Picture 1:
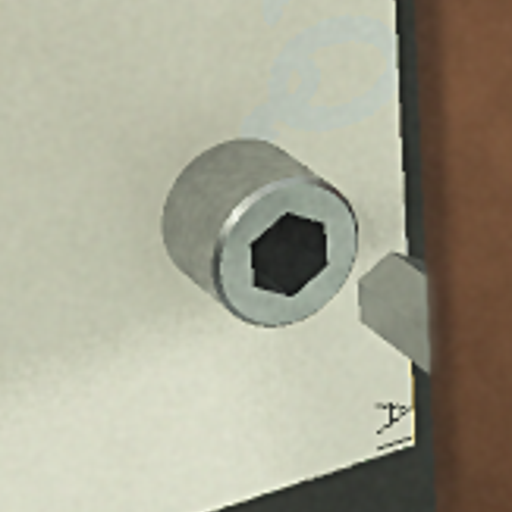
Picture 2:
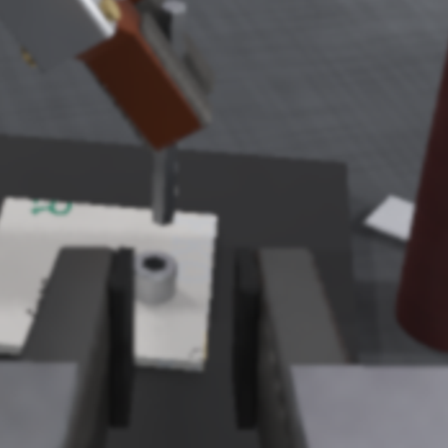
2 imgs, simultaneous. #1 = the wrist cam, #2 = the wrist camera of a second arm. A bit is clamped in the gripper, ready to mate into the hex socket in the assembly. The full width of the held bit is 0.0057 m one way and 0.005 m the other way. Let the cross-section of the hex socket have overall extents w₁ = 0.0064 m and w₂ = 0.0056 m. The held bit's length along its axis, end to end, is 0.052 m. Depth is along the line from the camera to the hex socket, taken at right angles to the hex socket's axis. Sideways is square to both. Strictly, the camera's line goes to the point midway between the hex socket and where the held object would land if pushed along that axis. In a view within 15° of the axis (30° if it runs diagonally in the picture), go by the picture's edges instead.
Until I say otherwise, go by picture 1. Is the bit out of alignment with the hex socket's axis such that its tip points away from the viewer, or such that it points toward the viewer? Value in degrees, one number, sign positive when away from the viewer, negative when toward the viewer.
+1
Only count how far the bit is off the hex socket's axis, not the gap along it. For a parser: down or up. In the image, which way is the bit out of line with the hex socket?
up
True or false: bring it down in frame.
True
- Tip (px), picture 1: (390, 289)
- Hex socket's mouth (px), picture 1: (289, 255)
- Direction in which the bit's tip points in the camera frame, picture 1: [-0.60, -0.37, 0.71]
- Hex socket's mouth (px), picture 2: (154, 263)
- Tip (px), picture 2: (163, 220)
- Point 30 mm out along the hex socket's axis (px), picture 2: (159, 153)
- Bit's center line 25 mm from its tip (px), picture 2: (167, 124)
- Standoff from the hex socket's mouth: 1.11 cm
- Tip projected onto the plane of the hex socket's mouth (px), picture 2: (161, 259)
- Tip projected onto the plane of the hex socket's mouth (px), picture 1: (306, 225)
